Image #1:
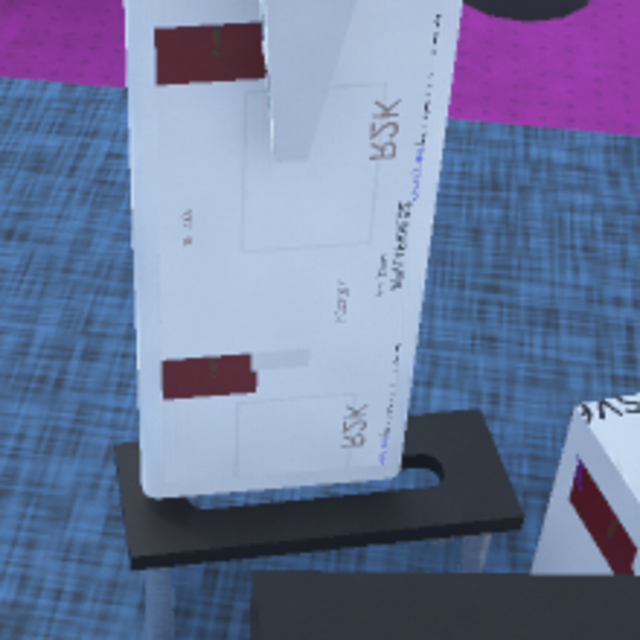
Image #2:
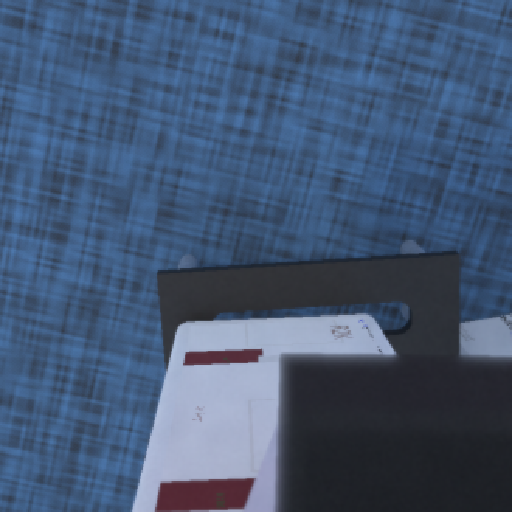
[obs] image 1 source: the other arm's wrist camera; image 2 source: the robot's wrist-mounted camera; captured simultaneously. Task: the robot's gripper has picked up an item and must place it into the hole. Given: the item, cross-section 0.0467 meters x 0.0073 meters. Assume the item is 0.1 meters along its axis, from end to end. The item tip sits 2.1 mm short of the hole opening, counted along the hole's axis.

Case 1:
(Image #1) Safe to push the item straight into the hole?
No. Tilt the item's rear end 2.4° toward the camera, pivoting on its tip. Shift the item 8.1 mm right and 2.7 mm away from the camera. Then guide it straight in.
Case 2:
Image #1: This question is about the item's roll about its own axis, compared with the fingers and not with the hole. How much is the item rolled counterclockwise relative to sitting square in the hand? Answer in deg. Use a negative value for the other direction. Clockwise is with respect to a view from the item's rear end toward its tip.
3.5
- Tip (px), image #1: (270,480)
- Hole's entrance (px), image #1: (315,481)
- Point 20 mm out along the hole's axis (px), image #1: (323,401)
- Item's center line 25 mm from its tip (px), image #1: (276,373)
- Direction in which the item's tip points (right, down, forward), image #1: [0.01, 0.74, 0.67]
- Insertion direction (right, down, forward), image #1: [0.01, 0.71, 0.70]
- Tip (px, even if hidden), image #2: (276,331)
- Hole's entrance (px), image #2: (311,323)
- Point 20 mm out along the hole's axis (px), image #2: (320,353)
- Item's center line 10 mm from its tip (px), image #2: (278,344)
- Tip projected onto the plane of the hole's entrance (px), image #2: (275,328)
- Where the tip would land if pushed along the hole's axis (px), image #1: (270,488)
